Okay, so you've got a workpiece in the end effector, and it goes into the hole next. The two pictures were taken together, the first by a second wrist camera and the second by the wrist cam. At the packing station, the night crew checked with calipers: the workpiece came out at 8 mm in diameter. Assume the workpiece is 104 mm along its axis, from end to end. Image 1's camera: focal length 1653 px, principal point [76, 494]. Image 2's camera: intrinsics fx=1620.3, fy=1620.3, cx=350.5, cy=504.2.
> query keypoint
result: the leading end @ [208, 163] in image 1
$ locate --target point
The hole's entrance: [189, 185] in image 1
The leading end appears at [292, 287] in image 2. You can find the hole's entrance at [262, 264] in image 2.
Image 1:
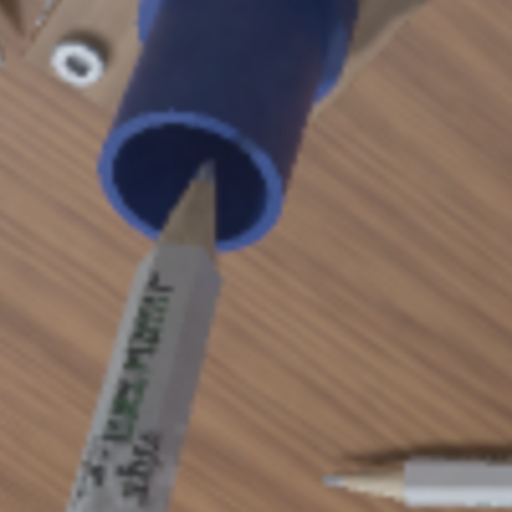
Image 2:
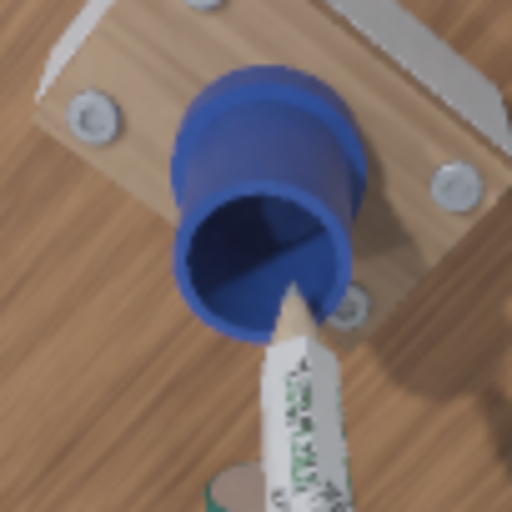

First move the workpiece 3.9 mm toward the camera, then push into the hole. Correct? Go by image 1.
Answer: No. That move goes the wrong way. Tilt the workpiece's tail end 2.6 degrees left and 4.4 degrees away from the camera, pivoting on its leading end. Move the workpiece 3.9 mm away from the camera. Then push it straight in.
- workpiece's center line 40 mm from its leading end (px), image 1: [126, 474]
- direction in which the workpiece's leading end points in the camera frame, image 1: [0.22, -0.76, 0.61]
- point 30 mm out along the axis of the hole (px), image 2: [252, 412]
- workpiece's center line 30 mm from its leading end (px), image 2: [305, 456]
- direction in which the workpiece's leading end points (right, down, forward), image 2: [-0.07, -0.62, 0.78]
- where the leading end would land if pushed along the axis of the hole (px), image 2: [292, 286]
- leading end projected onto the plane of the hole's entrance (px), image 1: [209, 162]
